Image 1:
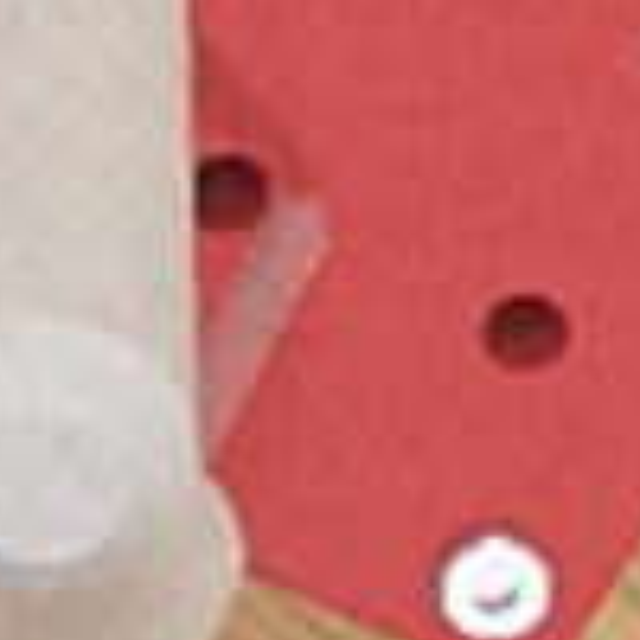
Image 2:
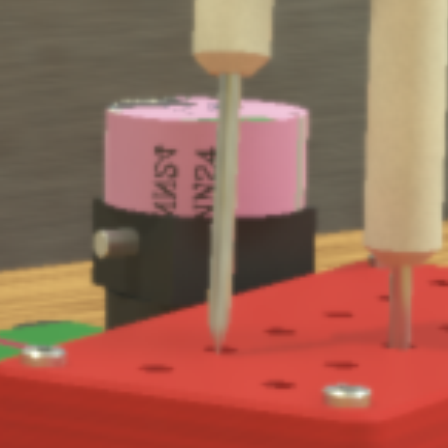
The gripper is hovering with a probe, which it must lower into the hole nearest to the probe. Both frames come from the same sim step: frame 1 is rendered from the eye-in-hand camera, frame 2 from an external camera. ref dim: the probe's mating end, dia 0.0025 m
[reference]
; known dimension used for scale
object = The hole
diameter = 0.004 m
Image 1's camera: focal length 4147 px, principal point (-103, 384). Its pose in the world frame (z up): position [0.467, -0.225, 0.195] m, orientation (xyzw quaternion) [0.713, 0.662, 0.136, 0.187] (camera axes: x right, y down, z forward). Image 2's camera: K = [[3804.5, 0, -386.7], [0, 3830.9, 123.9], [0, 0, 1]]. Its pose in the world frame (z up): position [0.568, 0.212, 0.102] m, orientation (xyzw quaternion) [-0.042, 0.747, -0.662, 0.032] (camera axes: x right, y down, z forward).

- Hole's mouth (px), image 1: (227, 194)
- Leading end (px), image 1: (315, 200)
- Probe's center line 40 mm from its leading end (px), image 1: (88, 614)
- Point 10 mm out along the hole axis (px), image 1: (231, 289)
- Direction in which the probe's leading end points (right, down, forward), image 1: [0.29, -0.42, 0.86]
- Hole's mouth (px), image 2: (219, 349)
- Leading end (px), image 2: (217, 354)
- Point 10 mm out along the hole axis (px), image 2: (222, 263)
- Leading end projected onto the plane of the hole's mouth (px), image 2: (217, 355)
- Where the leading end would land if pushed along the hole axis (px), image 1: (315, 198)
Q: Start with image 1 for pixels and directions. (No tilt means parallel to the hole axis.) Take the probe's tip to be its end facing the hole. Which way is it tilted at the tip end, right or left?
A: right
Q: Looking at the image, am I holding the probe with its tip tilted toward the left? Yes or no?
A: No
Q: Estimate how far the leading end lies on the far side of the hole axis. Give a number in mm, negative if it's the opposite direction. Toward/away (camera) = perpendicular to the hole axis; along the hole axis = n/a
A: 1
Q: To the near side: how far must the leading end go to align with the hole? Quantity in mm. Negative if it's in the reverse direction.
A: 1
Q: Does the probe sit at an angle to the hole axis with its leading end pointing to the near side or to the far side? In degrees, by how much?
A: Far side, 2°
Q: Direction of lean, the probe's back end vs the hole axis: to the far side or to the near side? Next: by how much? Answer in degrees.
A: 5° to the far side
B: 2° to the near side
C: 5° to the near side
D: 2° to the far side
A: B
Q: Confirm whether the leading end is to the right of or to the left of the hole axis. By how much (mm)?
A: Right, 4 mm
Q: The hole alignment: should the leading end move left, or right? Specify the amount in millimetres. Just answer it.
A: Left, 4 mm
